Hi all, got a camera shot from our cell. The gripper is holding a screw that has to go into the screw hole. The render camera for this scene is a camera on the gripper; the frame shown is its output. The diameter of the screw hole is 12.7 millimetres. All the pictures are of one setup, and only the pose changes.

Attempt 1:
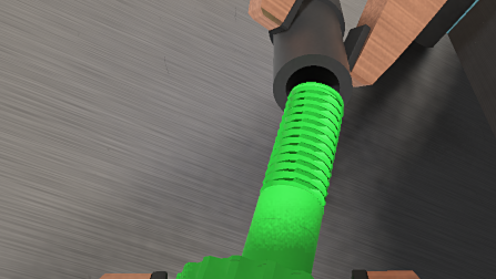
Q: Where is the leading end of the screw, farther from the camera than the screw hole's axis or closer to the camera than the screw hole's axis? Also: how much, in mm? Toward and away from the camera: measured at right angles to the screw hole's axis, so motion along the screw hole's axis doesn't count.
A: Closer, 5.6 mm
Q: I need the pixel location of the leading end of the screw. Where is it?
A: (316, 100)
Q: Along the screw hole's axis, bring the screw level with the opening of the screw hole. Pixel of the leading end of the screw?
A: (313, 68)
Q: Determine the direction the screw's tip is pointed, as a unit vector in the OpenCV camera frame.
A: [0.21, -0.66, 0.73]

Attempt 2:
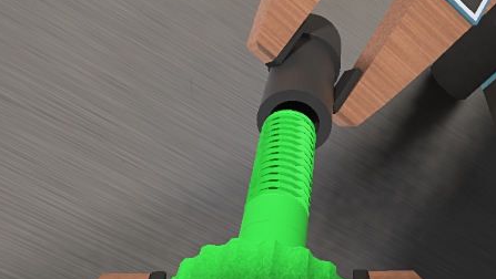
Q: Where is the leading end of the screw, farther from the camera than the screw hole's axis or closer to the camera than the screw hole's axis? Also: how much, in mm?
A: Closer, 7.2 mm
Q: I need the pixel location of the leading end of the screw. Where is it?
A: (289, 130)
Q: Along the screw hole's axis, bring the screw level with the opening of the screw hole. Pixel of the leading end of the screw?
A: (295, 97)
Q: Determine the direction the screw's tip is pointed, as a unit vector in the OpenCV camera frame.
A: [0.08, -0.48, 0.87]

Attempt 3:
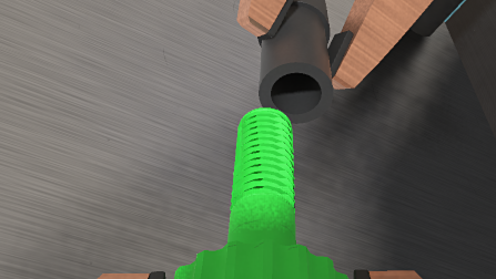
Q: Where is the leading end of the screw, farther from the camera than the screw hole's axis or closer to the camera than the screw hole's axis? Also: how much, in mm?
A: Closer, 3.6 mm
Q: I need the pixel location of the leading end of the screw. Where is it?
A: (265, 128)
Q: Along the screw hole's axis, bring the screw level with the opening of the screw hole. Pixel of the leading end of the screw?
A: (267, 82)
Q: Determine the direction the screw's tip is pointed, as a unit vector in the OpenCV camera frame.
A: [-0.03, -0.50, 0.87]

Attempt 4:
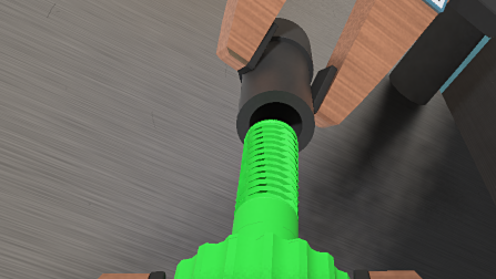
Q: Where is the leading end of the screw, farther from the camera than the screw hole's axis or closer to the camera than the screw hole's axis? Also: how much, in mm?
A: Closer, 1.6 mm
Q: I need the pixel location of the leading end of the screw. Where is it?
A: (271, 140)
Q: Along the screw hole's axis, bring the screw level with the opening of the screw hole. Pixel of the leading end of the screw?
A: (271, 119)
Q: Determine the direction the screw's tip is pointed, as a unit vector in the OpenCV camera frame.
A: [0.00, -0.42, 0.91]

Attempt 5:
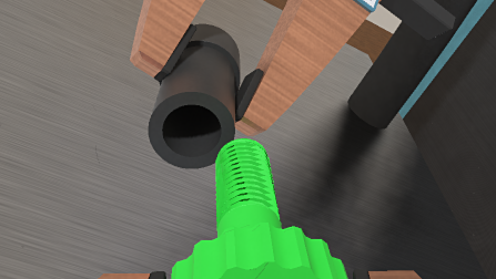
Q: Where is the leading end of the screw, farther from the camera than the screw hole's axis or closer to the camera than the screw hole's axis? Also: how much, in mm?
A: Farther, 6.7 mm
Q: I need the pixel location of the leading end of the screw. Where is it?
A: (242, 160)
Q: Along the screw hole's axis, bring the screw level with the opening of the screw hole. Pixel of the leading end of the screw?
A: (242, 160)
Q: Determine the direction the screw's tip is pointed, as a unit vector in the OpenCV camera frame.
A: [-0.14, -0.31, 0.94]

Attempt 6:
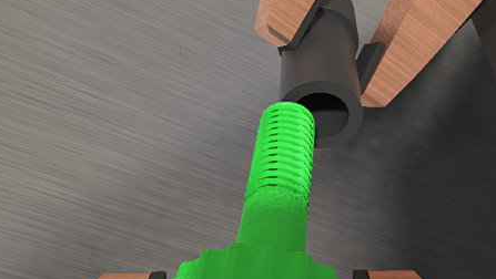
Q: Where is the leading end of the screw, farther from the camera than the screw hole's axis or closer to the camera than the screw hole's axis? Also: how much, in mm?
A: Farther, 0.4 mm
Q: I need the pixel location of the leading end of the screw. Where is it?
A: (288, 121)
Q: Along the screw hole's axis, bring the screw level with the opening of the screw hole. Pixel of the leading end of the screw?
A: (288, 116)
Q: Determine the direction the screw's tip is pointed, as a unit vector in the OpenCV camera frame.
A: [0.08, -0.54, 0.84]
